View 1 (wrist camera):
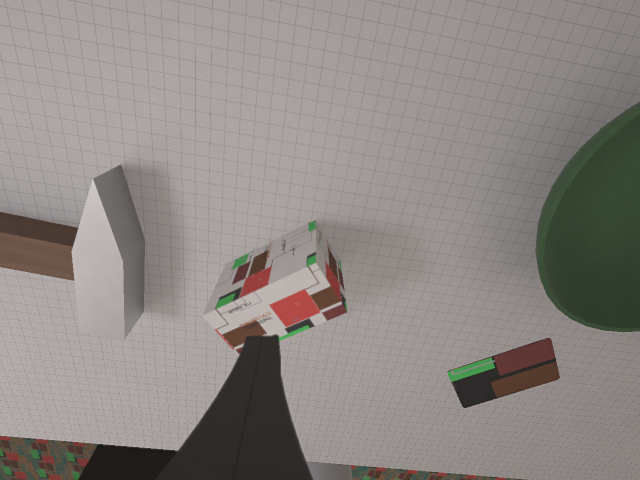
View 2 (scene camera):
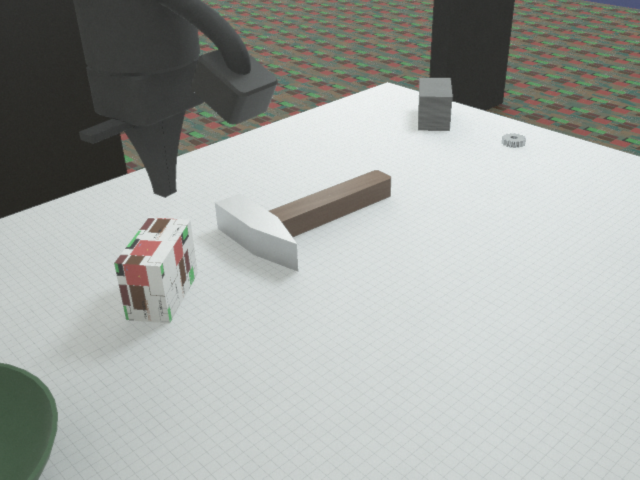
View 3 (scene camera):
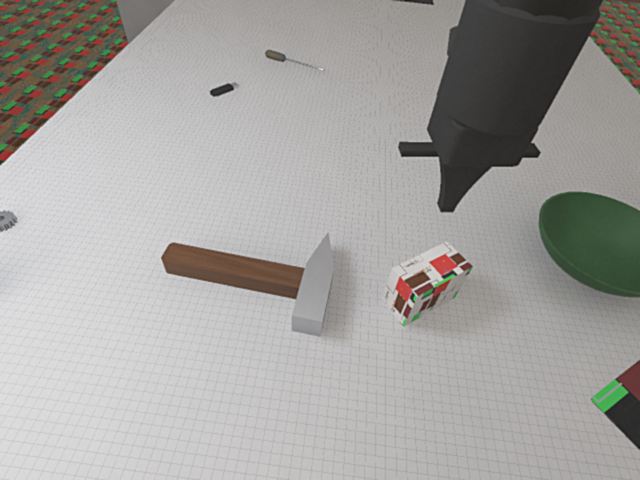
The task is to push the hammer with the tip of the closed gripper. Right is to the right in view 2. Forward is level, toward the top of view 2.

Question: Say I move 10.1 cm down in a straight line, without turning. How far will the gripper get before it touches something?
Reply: About 5.2 cm
